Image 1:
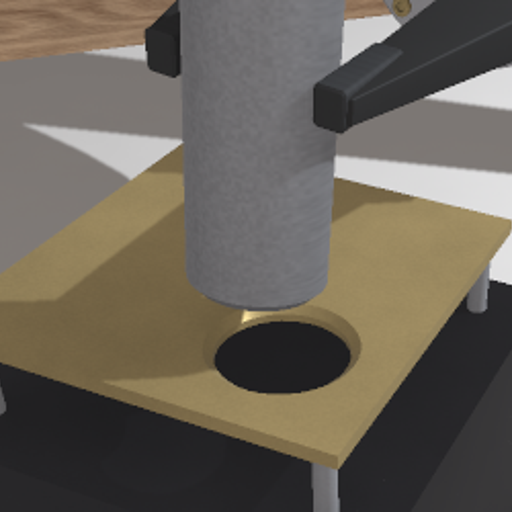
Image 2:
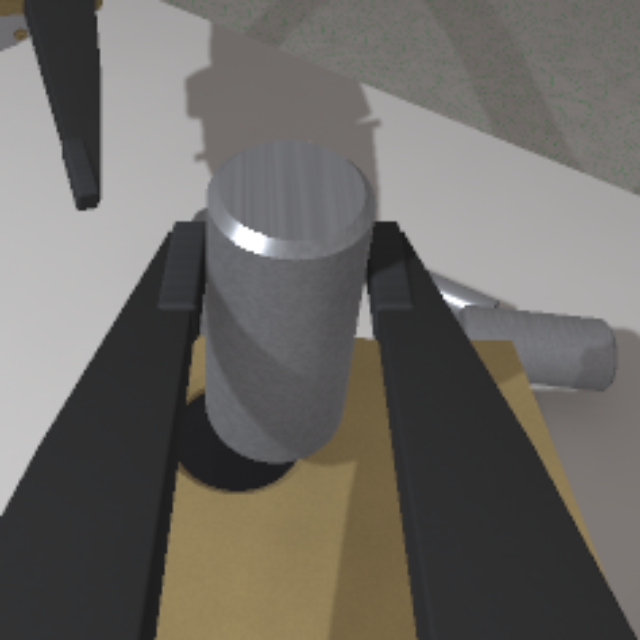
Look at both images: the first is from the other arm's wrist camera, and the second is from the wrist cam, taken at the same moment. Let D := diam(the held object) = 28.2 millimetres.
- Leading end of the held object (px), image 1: (257, 283)
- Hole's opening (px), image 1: (282, 345)
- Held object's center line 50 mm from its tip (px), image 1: (262, 21)
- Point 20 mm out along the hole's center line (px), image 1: (277, 260)
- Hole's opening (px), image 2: (238, 425)
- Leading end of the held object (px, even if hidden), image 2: (274, 402)
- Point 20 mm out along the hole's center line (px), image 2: (242, 356)
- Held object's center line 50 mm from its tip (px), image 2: (288, 227)
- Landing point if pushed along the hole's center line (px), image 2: (271, 439)
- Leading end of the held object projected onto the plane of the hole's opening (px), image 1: (260, 328)

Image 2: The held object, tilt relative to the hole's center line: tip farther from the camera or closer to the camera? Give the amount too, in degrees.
Farther, 8 deg

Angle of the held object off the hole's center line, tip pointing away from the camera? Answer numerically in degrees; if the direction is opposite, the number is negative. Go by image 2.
8

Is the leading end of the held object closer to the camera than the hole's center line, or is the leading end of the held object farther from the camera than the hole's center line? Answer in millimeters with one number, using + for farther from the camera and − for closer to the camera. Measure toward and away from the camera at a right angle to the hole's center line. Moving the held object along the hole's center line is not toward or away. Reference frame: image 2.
-2.8

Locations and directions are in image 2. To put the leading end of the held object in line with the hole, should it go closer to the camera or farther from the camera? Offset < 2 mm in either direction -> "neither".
Farther

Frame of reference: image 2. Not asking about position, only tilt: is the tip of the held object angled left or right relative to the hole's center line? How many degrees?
0 deg

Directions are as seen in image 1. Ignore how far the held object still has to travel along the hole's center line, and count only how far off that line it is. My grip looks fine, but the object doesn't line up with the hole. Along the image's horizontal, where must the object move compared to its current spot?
To the right of it.
